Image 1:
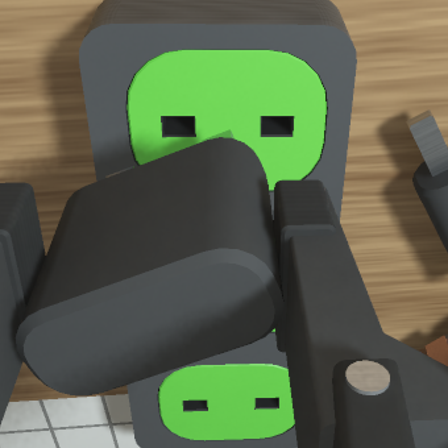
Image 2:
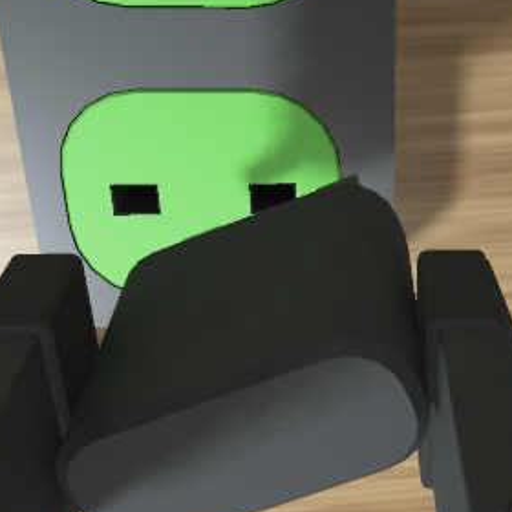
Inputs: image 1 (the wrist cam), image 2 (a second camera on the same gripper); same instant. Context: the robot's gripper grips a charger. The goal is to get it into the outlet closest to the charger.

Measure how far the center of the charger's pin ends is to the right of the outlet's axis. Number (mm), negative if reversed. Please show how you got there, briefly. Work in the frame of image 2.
Tip at (274, 216), outlet at (204, 199)
Gap along the axis ≈ 12.0 mm
Pushed straight in, it lands at (278, 189)
Its miss has a component of 69.0 px to the right
Scale that way ≈ 6.31 px/mm
Offset = 69.0 / 6.31 = 10.9 mm
=> 10.9

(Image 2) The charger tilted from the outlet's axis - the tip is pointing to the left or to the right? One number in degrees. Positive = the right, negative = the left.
-1

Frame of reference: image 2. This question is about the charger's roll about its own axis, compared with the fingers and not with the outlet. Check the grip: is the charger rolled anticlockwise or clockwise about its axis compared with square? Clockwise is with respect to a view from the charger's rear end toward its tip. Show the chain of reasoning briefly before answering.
Across its tip, its midline runs from (189, 248) to (361, 183)
Square in the fingers, that would run from (179, 217) to (368, 216)
So it's rolled about 22° anticlockwise
=> anticlockwise

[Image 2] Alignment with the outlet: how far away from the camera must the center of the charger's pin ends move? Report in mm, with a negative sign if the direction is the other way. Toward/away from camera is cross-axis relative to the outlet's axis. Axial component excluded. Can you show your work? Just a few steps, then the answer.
Image 2: tip at (274, 216), outlet at (204, 199)
Image 1: tip at (171, 160), outlet at (228, 126)
Let g be the gap along the axis, d the offset away from image 2's camera, and s the offset to the right in image 2
s ≈ 10.9 mm
In image 2 it looks -1.2 mm out along the axis: 0.37 g + 0.93 d - 0.09 s = -1.2
In image 1 it looks 6.8 mm out along the axis: 0.46 g - 0.84 d - 0.27 s = 6.8
Solving: g = 12.0 mm, d = -5.0 mm
=> 5.0

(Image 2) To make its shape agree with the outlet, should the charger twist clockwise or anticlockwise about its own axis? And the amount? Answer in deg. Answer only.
22° clockwise

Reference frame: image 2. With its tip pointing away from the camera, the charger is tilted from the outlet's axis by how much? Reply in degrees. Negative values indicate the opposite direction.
-4
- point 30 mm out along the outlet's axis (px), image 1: (229, 200)
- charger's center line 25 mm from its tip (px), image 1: (163, 221)
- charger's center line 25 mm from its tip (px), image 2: (262, 300)
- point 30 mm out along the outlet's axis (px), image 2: (176, 277)
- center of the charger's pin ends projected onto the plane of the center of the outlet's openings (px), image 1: (174, 133)

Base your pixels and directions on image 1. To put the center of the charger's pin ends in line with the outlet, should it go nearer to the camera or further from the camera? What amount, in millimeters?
2.4 mm nearer
